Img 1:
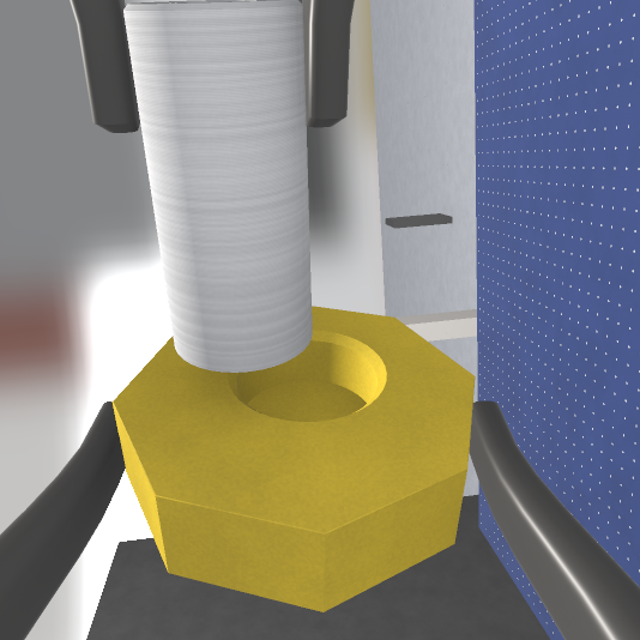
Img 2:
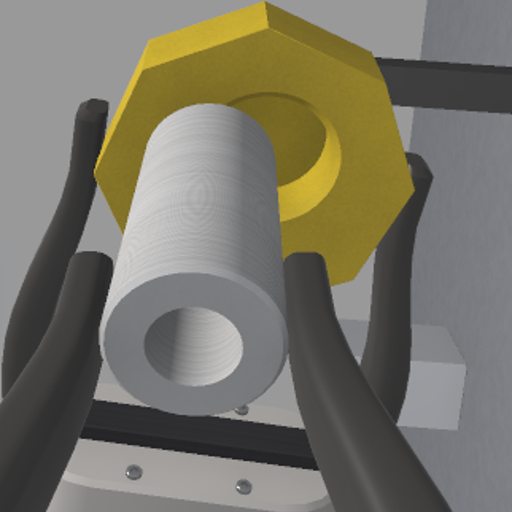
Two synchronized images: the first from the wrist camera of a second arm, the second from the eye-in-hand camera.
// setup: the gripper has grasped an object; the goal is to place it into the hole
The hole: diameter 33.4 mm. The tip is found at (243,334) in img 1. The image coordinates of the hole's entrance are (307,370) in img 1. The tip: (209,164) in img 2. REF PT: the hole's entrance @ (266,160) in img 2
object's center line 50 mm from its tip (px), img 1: (223,108)
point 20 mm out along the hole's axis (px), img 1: (307,295)
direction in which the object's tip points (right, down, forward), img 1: [0.02, 0.88, 0.47]
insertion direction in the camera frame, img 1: [-0.01, 0.87, 0.50]
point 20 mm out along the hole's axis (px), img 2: (270,200)
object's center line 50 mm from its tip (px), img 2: (199,284)
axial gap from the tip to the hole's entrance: 9.2 mm
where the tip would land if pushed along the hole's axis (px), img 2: (210,147)
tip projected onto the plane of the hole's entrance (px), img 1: (245,367)
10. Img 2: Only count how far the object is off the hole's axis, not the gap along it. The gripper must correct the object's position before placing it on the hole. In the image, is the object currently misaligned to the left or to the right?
To the left
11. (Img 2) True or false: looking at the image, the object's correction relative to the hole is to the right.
True
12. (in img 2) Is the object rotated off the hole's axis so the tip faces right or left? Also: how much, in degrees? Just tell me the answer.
right, 1°
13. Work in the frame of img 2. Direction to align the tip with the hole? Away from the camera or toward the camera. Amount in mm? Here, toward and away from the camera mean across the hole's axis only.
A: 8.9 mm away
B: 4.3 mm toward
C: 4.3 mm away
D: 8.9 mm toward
C
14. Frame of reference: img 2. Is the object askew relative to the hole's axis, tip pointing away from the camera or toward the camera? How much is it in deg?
away, 2°
